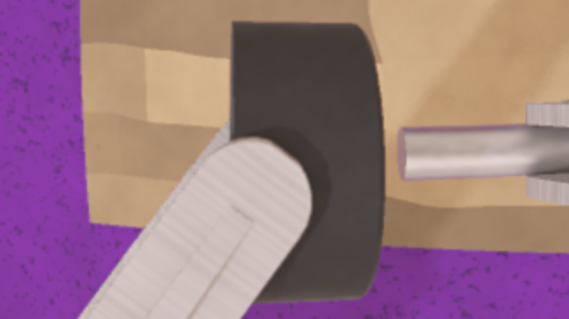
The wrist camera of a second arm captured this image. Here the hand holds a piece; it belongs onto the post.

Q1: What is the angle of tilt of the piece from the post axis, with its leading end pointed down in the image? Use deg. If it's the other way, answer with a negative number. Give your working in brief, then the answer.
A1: Leading end at (356, 161)
10 mm back along its center line: (285, 161)
If it were straight, that would be at (285, 163)
The difference has a component of 1.1 px up in the image
At about 7.18 px/mm, that's 1.1 / 7.18 = 0.2 mm
Its tail end leans asin(0.2 / 10) = 1° that way, so its leading end points down in the image
Answer: 1
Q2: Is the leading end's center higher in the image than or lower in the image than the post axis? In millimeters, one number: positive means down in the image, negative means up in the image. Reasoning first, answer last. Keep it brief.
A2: Leading end at (356, 161), post at (401, 153)
Gap along the axis ≈ 11.4 mm
Pushed straight on, it lands at (435, 158)
Its miss has a component of 5.9 px down in the image
Scale that way ≈ 6.17 px/mm
Offset = 5.9 / 6.17 = 1.0 mm
Answer: 1.0
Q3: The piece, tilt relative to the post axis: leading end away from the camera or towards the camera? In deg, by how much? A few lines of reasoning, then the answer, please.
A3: If it were straight, the piece would be seen about 83° from end-on
It's seen about 80° from end-on
Its tail end leans 83 - 80 = 3° towards the camera, so its leading end points away from the camera
Answer: away, 3°
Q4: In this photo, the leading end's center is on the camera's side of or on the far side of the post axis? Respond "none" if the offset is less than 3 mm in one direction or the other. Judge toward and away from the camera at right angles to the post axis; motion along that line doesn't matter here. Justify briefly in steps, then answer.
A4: Leading end at (356, 161), post at (401, 153)
Gap along the axis ≈ 11.4 mm
Pushed straight on, it lands at (435, 158)
Its miss has a component of 33.9 px towards the camera
Scale that way ≈ 1.21 px/mm
Offset = 33.9 / 1.21 = 28.0 mm
Answer: camera's side
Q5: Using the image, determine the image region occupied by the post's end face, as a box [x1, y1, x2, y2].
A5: [396, 126, 406, 180]
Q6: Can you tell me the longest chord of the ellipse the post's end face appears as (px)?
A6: 54 px
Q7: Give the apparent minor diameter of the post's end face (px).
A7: 10 px
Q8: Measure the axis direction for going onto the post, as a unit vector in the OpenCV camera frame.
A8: [0.98, -0.02, 0.18]
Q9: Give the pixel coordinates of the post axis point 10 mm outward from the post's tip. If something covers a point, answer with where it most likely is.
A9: (346, 155)
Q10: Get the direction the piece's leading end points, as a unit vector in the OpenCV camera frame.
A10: [0.97, 0.00, 0.24]
